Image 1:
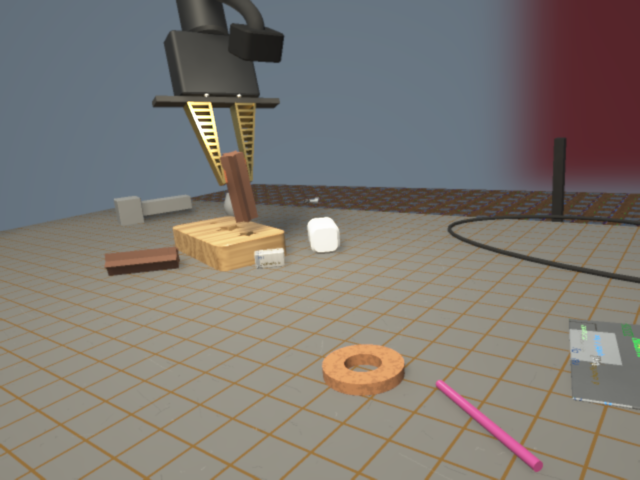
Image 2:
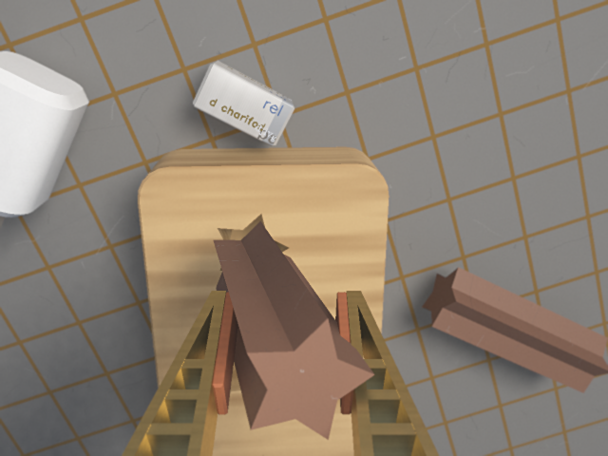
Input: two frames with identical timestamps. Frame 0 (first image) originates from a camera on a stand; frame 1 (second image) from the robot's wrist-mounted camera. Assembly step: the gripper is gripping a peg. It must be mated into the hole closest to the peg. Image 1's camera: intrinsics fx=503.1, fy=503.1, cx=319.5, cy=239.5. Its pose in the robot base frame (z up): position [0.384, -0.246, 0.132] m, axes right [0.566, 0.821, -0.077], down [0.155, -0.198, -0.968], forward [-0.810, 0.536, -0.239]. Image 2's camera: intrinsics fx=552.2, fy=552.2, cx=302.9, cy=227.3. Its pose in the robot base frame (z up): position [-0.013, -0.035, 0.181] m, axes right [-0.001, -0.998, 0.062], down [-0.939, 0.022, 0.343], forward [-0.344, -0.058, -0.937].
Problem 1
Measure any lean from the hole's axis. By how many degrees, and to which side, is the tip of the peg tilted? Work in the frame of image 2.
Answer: 9° to the left

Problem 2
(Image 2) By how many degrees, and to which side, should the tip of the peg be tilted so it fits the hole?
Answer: 9° to the right

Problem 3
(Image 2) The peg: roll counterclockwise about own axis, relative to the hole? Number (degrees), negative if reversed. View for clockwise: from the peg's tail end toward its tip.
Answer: 0

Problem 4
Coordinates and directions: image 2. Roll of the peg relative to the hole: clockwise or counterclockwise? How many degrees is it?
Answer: 0°

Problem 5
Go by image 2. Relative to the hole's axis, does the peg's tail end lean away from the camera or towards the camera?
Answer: Towards

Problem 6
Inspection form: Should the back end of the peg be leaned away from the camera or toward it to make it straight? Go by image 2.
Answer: The back end should be leaned 6° away from the camera.

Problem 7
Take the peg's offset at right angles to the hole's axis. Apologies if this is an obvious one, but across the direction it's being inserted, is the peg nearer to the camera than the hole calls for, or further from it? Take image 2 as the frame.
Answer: nearer

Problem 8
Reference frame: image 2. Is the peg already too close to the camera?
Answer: Yes
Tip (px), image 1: [246, 218]
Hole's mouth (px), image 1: [247, 233]
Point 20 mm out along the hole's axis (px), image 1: [245, 214]
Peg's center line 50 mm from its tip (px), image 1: [235, 172]
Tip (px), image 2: [249, 261]
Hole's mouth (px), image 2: [250, 248]
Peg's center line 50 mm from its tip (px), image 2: [284, 336]
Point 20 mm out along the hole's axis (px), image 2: [248, 276]
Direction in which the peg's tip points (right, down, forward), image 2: [-0.23, -0.25, 0.94]
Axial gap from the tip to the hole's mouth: 16.2 mm
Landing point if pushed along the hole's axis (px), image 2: [250, 240]
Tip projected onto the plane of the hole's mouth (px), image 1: [248, 234]

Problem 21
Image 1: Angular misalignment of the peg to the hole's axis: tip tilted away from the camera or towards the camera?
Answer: Away

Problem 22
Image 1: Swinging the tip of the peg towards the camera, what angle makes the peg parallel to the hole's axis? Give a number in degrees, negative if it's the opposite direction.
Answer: +9
